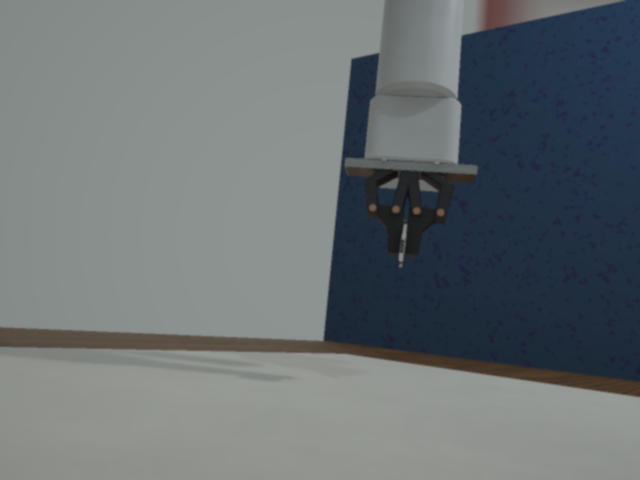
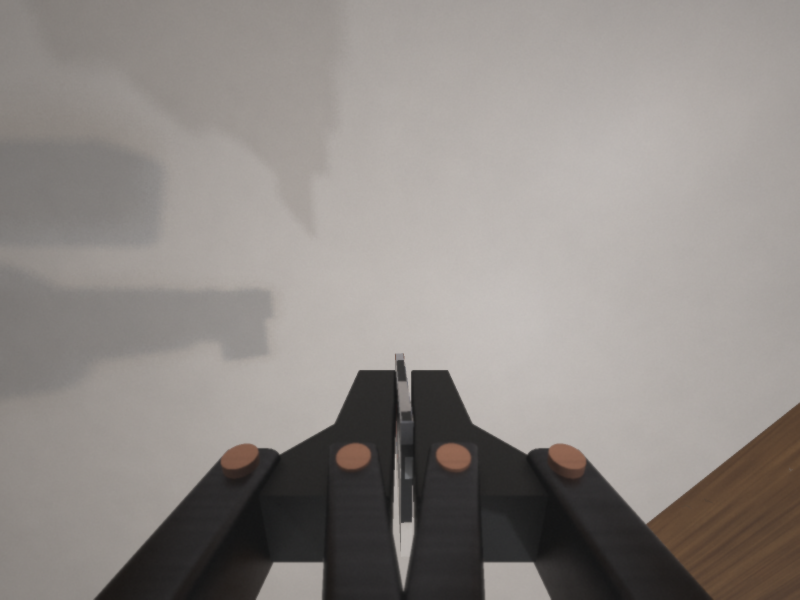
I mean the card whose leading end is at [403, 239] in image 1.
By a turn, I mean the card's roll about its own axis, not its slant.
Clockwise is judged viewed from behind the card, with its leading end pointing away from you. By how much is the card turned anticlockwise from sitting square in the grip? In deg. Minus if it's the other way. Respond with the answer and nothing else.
4

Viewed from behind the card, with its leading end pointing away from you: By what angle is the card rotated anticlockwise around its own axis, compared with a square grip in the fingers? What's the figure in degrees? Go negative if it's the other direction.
4

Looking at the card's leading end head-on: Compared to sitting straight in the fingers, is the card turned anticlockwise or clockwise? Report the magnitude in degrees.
Clockwise, 4°

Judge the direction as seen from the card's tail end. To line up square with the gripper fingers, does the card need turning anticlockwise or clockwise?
Clockwise
